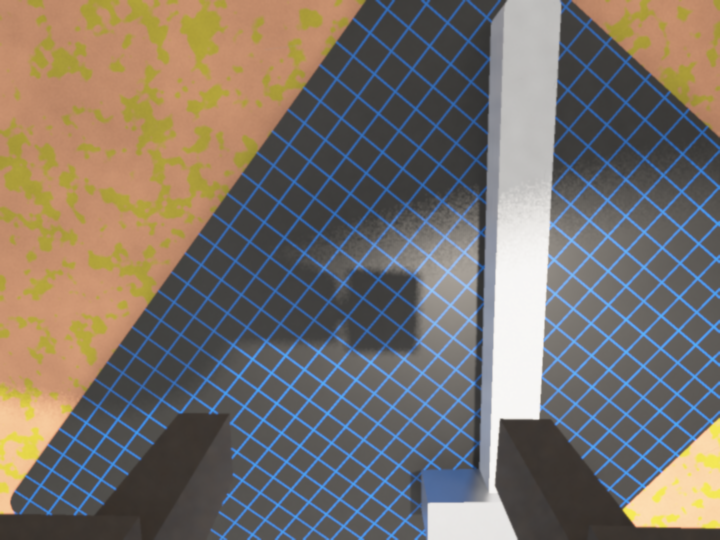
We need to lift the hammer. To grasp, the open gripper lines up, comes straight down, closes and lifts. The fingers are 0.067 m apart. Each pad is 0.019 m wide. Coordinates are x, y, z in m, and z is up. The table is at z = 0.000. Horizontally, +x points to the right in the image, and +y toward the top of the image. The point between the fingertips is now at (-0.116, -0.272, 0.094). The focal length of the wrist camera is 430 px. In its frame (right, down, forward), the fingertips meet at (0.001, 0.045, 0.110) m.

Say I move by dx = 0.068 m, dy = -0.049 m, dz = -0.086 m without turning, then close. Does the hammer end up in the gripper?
Yes.
